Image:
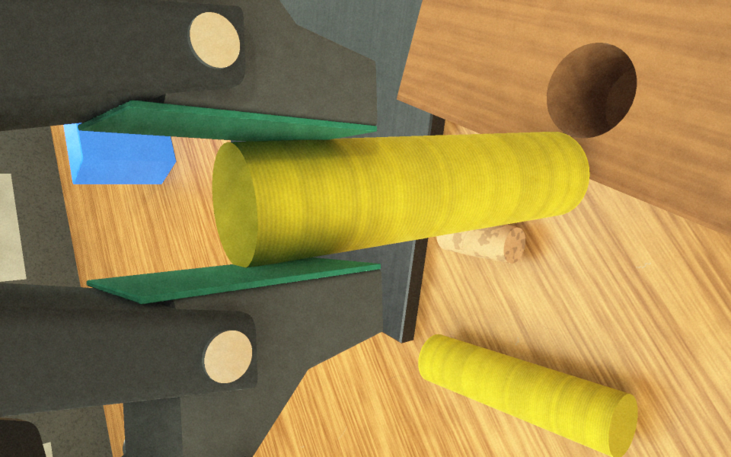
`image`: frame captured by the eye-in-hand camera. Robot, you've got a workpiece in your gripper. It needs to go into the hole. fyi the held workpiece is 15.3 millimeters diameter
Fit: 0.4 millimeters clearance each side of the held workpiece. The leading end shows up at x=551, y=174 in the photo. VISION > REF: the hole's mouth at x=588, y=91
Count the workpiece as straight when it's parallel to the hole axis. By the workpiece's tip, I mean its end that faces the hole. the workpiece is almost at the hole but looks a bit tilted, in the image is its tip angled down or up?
its tip is angled up.
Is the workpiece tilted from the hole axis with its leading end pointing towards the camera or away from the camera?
towards
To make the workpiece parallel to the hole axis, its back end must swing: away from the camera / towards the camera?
towards
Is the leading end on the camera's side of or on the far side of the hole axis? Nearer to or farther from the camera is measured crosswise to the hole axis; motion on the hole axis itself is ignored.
far side
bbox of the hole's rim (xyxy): [546, 42, 636, 138]
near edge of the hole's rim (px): x=635, y=93
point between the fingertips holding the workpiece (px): x=337, y=199
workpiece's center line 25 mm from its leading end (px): x=450, y=184
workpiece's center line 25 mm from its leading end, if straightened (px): x=463, y=172
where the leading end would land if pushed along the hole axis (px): x=555, y=174
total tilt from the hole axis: 8°
